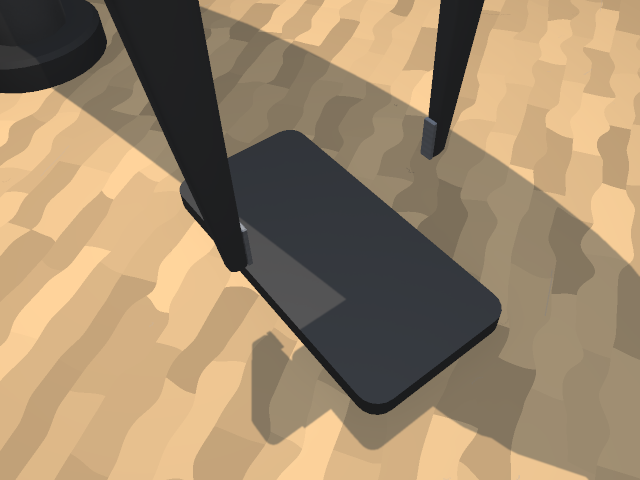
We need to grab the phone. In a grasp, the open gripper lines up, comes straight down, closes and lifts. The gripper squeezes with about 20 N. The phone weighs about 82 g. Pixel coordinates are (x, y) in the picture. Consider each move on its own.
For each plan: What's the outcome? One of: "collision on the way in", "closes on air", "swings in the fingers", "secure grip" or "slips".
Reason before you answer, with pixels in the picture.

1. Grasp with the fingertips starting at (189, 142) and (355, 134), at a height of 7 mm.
Way in: clear.
The fingers overlap it by 2 mm from their tips.
They meet a corner or a slope.
That's too steep for friction to hold.
Answer: slips

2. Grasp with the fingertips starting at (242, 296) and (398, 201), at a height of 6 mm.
Way in: clear.
The fingers overlap it by 3 mm from their tips.
Width at the pads: 72 mm
Once gripped, the pads press on it head-on.
Weight: about 82 g
Center of mass: (325, 247), 0 mm horizontally from the middle of where it's gripped
The pads can hold that.
Answer: secure grip

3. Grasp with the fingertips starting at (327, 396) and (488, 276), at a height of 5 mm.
Way in: clear.
The fingers overlap it by 4 mm from their tips.
Width at the pads: 73 mm
Once gripped, the pads press on it head-on.
Weight: about 82 g
Center of mass: (325, 247), 58 mm horizontally from the middle of where it's gripped
The pads can hold that.
Answer: secure grip

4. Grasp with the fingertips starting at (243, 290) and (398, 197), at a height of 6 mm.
Way in: clear.
The fingers overlap it by 3 mm from their tips.
Width at the pads: 73 mm
Once gripped, the pads press on it head-on.
Weight: about 82 g
Center of mass: (325, 247), 2 mm horizontally from the middle of where it's gripped
The pads can hold that.
Answer: secure grip

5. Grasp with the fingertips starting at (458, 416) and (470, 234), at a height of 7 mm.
Way in: clear.
The fingers overlap it by 2 mm from their tips.
They meet a corner or a slope.
That's too steep for friction to hold.
Answer: slips

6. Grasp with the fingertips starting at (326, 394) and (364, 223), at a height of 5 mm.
Way in: a finger hits the phone at (369, 218).
Answer: collision on the way in
